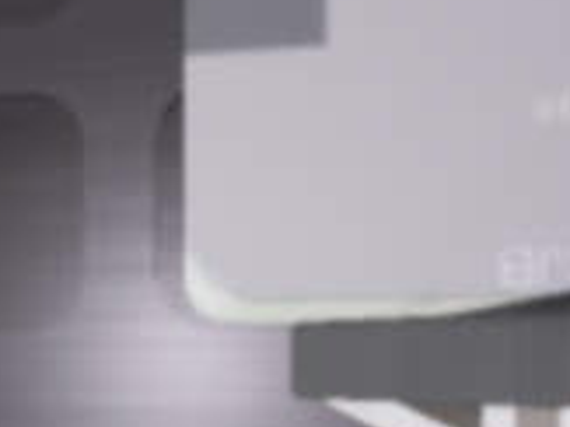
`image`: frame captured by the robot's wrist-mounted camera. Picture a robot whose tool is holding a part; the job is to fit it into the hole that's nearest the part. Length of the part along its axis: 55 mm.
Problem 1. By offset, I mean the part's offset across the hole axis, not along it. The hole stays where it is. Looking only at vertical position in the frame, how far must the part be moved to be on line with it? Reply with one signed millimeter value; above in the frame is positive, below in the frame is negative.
+1.2 mm

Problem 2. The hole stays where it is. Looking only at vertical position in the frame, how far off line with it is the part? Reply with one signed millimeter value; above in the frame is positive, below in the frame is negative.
-1.2 mm

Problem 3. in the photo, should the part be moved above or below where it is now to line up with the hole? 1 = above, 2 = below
1

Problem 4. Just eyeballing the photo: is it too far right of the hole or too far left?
It's too far right.

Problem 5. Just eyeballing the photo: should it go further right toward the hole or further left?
It should go further left.

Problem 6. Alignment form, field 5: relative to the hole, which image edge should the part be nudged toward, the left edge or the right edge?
Left edge
